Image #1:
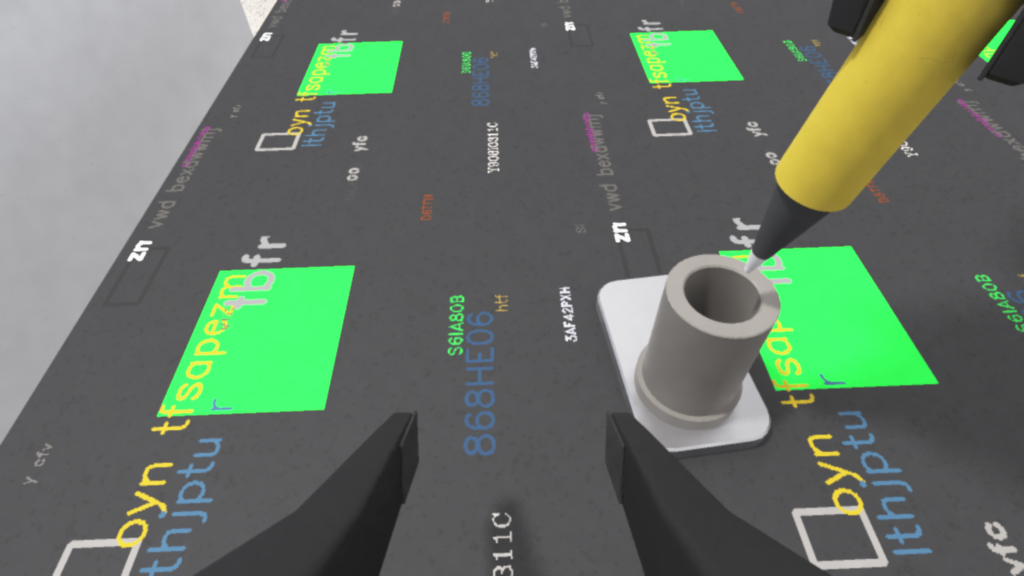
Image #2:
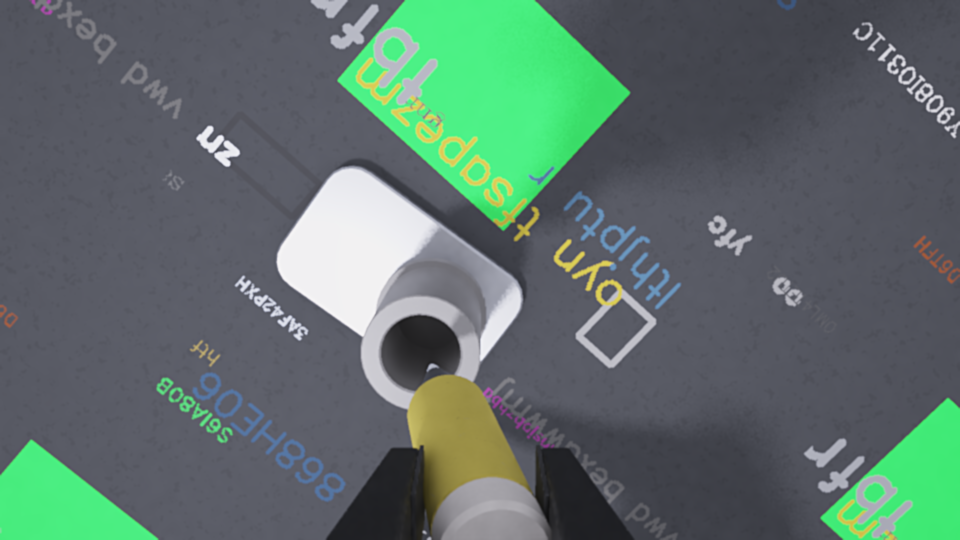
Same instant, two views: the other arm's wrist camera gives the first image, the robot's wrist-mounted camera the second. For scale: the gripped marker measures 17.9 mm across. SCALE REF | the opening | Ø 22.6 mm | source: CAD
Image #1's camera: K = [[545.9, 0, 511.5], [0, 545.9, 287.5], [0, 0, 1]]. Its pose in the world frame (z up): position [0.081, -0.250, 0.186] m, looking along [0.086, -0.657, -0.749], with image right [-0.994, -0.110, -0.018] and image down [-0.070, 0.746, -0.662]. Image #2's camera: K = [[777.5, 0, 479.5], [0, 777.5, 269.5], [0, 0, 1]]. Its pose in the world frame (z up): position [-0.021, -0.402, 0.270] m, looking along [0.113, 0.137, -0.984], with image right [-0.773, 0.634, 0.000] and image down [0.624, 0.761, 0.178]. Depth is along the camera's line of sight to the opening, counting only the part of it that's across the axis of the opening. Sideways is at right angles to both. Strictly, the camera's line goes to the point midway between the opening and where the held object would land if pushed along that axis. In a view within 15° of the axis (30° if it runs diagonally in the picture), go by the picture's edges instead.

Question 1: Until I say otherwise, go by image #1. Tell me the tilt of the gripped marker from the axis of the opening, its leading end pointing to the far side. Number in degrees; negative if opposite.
3
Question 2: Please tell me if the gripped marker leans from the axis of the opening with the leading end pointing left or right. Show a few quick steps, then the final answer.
Leading end at [747, 270]
50 mm back along its center line: [855, 128]
If it were straight, that would be at [818, 110]
The difference has a component of 40.7 px right
At about 5.23 px/mm, that's 40.7 / 5.23 = 7.8 mm
Its tail end leans asin(7.8 / 50) = 9° that way, so its leading end points left
Answer: left
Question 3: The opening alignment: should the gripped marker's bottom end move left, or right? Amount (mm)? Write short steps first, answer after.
Leading end at [747, 270], opening at [722, 292]
Gap along the axis ≈ 12.6 mm
Pushed straight in, it lands at [734, 299]
Its miss has a component of 13.8 px right
Scale that way ≈ 3.54 px/mm
Offset = 13.8 / 3.54 = 3.9 mm
Answer: left, 3.9 mm
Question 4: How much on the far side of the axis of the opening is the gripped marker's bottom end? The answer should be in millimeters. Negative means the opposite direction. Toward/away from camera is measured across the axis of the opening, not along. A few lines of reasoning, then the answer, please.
Image #1: leading end at [747, 270], opening at [722, 292]
Image #2: leading end at [432, 367], opening at [420, 354]
Let g be the gap along the axis, d the offset away from image #1's camera, and s the offset to the right in image #1
s ≈ 3.9 mm
In image #1 it looks 8.2 mm out along the axis: 0.7 g + 0.71 d - 0.01 s = 8.2
In image #2 it looks 2.6 mm out along the axis: 0.29 g - 0.83 d - 0.48 s = 2.6
Solving: g = 12.7 mm, d = -0.9 mm
Answer: -0.9
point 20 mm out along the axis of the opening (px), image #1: [742, 245]
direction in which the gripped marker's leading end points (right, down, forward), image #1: [-0.09, 0.57, 0.82]
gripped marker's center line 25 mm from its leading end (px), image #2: [443, 399]
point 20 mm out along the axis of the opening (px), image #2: [414, 376]
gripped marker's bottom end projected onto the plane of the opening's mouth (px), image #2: [434, 353]
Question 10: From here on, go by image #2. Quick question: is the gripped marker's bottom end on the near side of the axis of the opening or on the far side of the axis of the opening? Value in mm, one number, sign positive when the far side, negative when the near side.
-1.1
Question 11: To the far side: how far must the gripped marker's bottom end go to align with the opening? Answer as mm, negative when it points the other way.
1.1
